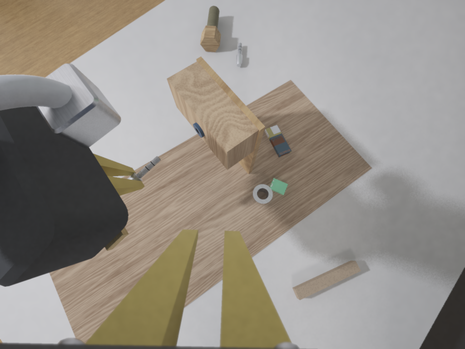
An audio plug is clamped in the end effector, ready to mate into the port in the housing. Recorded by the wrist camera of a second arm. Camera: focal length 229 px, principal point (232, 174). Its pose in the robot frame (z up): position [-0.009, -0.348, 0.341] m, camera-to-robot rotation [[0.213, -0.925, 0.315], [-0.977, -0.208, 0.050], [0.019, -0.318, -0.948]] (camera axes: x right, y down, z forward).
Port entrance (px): (197, 131)
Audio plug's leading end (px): (159, 157)
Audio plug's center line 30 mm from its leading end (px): (138, 176)
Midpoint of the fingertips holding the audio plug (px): (137, 178)
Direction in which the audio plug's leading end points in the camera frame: [0.71, -0.69, 0.13]
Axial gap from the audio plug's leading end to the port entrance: 52.0 mm
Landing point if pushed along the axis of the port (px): (198, 132)
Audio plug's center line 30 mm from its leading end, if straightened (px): (135, 173)
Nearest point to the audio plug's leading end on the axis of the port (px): (158, 156)

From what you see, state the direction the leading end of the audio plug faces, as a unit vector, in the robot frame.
[0.83, -0.54, 0.11]

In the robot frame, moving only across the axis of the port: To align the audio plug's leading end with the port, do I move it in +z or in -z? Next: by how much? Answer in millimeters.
Hard to tell from this view: probably between 2.0 mm -z and 8.0 mm +z. I'd look again from closer, or from another side.

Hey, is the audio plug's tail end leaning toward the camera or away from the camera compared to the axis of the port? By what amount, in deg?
Unclear from this view: probably between 21° toward and 20° away. I'd look again from closer, or from another side.

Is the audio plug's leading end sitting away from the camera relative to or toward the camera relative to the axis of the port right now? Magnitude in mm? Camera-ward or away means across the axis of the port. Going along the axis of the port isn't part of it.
Unclear from this view: probably between 9.0 mm toward and 16.0 mm away. I'd look again from closer, or from another side.

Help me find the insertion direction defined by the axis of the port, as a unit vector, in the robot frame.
[0.76, -0.64, 0.00]

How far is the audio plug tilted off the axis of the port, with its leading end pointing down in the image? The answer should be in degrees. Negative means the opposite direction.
-9

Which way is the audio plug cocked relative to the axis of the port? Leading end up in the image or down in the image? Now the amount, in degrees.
Up, 9°
